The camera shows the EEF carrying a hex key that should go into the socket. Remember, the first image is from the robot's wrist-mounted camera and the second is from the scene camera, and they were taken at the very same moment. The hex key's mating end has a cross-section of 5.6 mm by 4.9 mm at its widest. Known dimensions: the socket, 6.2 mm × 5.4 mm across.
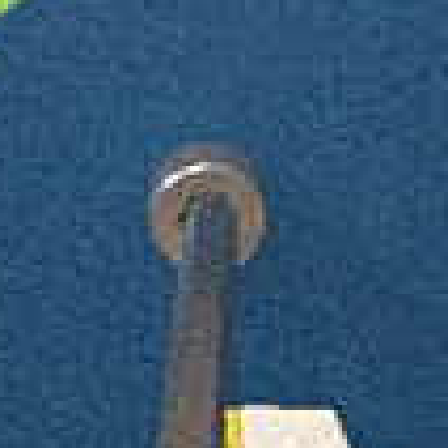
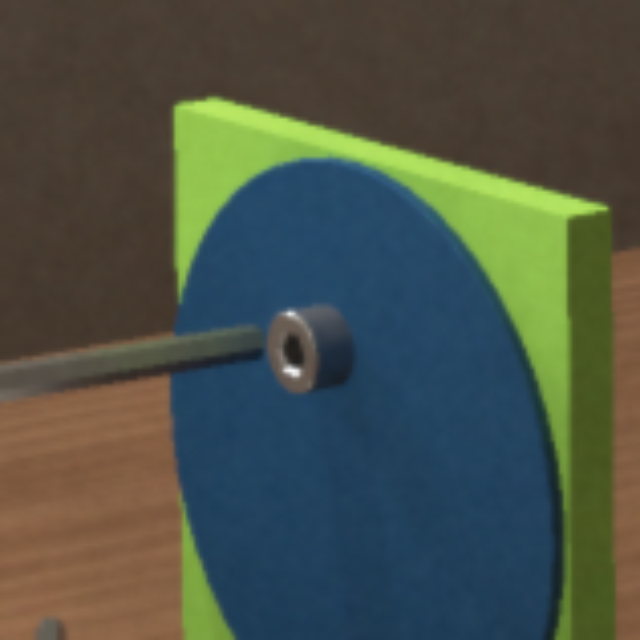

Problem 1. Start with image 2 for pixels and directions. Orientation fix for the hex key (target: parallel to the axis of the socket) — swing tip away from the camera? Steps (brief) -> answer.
If it were straight, the hex key would be seen about 55° from end-on
It's seen about 57° from end-on
Its tail end leans 57 - 55 = 2° away from the camera, so its tip points towards the camera
Answer: yes
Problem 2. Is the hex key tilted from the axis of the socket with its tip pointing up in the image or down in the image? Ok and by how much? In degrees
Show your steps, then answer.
Tip at [257, 341]
30 mm back along its center line: [96, 367]
If it were straight, that would be at [100, 371]
The difference has a component of 4.5 px up in the image
At about 6.61 px/mm, that's 4.5 / 6.61 = 0.7 mm
Its tail end leans asin(0.7 / 30) = 1° that way, so its tip points down in the image
Answer: 1° down
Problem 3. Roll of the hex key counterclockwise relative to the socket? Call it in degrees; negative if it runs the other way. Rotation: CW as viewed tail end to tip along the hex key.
-4
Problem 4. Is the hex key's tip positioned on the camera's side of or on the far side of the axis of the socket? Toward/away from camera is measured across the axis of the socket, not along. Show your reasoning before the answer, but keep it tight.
Image 2: tip at [257, 341], socket at [290, 353]
Image 1: tip at [212, 220], socket at [208, 222]
Let g be the gap along the axis, d the offset away from image 2's camera, and s the offset downward in image 2
s ≈ -2.7 mm
In image 2 it looks 4.7 mm out along the axis: 0.81 g + 0.58 d = 4.7
In image 1 it looks 0.4 mm across the axis (right is positive): -0.94 d + 0.35 s = 0.4
Solving: g = 6.8 mm, d = -1.4 mm
Answer: camera's side
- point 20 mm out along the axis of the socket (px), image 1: [210, 303]
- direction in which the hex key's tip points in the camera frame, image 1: [0.09, -0.22, 0.97]
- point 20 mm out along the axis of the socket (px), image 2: [188, 372]
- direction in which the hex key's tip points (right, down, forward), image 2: [0.88, -0.05, 0.47]
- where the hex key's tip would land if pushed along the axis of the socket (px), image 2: [292, 335]
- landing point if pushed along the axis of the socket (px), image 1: [211, 196]
